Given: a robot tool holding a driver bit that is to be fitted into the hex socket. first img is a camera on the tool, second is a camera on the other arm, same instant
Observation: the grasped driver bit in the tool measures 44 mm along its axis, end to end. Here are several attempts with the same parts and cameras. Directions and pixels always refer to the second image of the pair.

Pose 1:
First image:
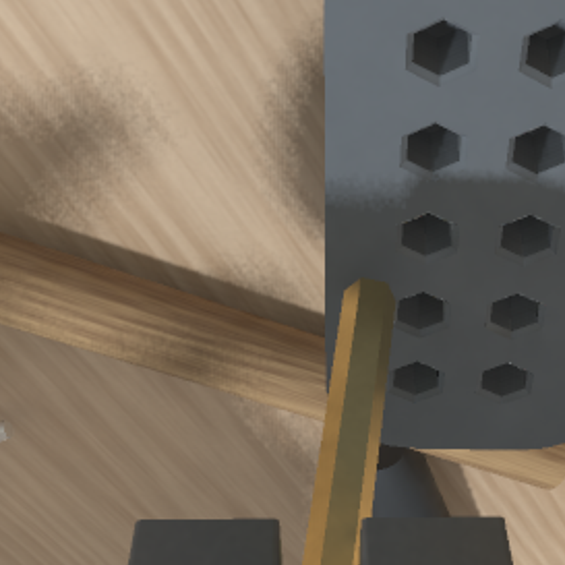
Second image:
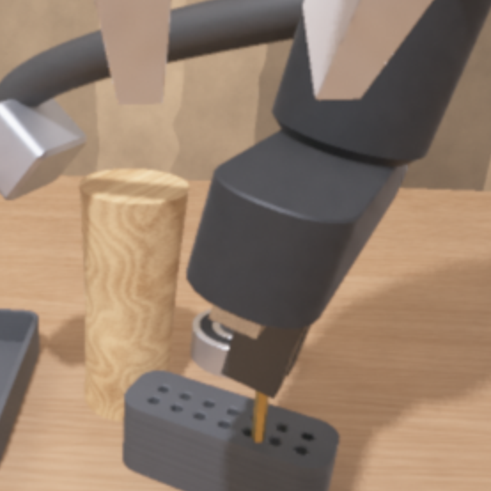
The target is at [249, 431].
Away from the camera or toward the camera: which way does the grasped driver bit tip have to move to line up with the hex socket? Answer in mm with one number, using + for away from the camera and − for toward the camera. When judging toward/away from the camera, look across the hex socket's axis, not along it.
5.6
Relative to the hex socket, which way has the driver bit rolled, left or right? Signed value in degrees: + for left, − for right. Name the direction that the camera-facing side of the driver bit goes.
-21
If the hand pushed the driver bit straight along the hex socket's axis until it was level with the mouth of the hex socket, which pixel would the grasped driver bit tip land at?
[257, 443]

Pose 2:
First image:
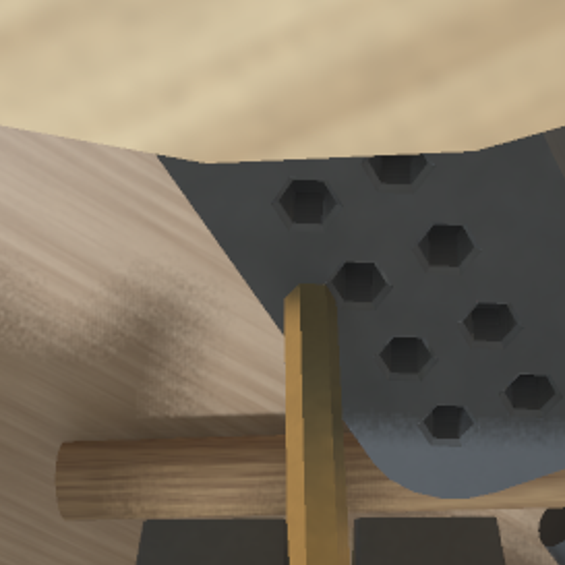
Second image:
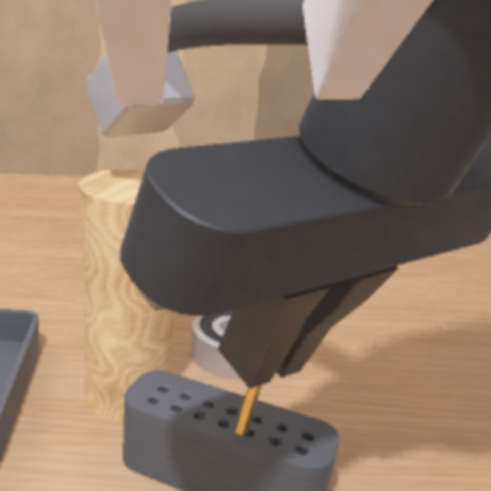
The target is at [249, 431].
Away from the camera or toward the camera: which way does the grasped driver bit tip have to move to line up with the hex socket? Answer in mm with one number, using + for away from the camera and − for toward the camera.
3.1
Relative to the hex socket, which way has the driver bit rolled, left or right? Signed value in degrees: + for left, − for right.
5
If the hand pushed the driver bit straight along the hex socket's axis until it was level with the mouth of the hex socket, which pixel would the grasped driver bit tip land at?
[240, 436]

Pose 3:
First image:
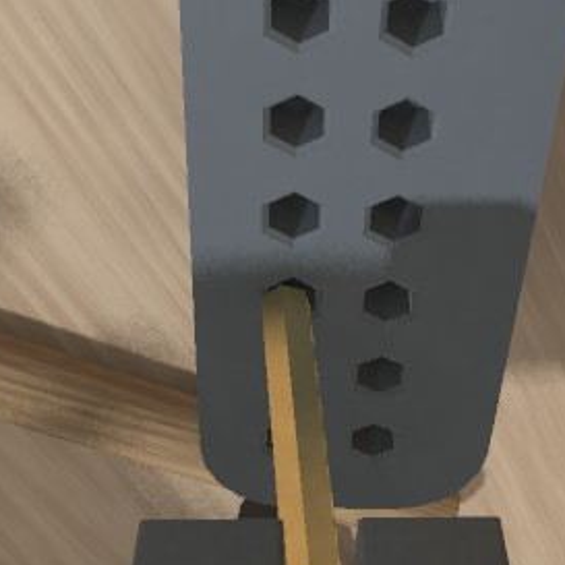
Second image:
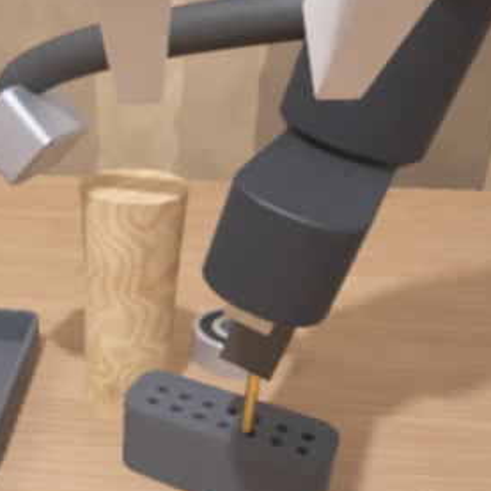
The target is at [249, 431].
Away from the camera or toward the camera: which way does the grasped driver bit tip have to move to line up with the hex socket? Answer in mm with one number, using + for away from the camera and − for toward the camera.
0.3
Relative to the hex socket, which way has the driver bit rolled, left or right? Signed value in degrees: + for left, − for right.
-11
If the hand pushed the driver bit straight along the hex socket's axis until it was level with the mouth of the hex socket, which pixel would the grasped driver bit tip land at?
[245, 431]

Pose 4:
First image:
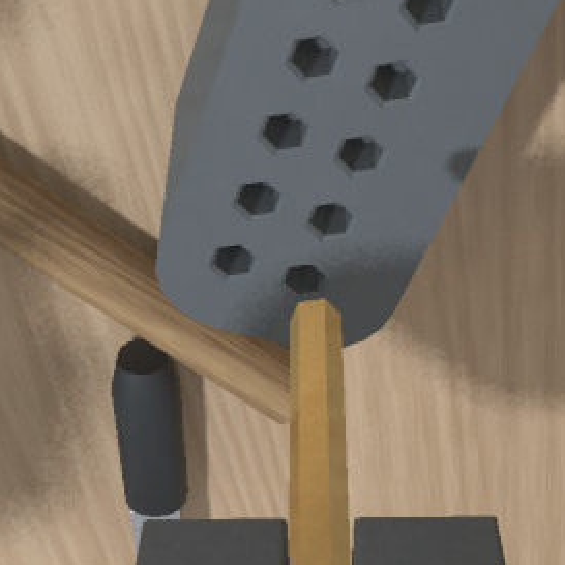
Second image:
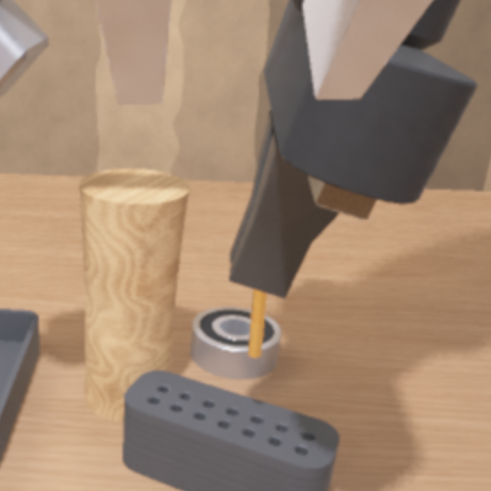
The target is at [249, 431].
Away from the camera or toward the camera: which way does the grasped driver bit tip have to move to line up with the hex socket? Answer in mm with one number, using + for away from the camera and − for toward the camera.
-2.8
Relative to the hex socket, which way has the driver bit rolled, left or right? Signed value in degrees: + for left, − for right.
1
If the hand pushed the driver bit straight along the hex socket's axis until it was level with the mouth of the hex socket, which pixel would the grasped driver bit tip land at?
[244, 426]

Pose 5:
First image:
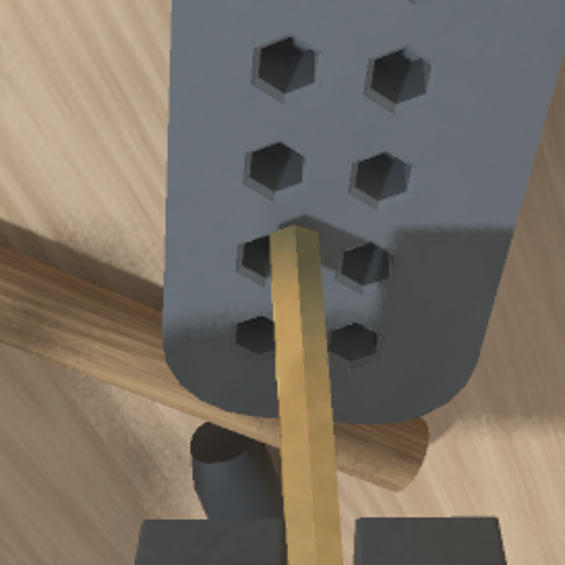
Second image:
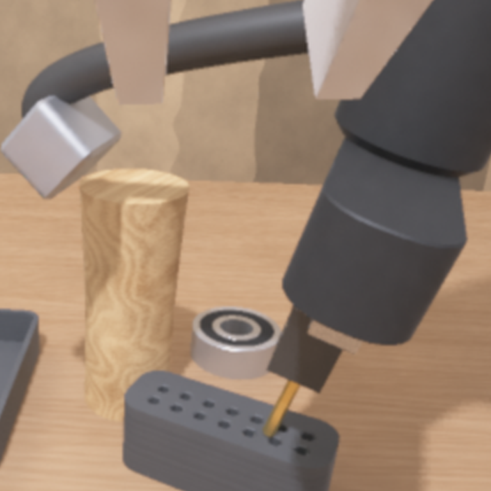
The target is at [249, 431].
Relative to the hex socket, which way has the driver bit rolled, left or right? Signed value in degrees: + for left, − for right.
-4
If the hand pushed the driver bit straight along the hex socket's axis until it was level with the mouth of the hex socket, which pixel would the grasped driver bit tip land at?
[267, 434]
